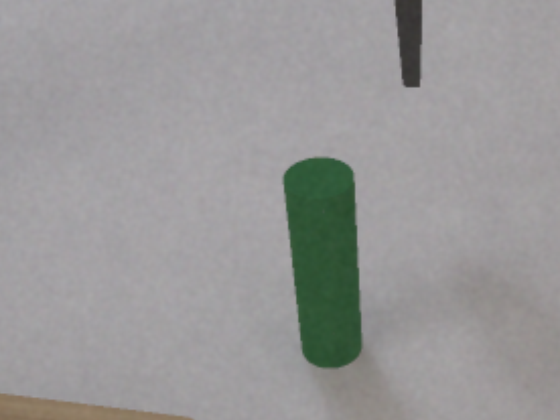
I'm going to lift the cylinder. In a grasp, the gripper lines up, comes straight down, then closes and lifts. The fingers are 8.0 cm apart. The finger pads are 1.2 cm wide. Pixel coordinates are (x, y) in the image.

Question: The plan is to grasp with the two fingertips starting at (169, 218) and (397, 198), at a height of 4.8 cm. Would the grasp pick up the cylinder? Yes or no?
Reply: No
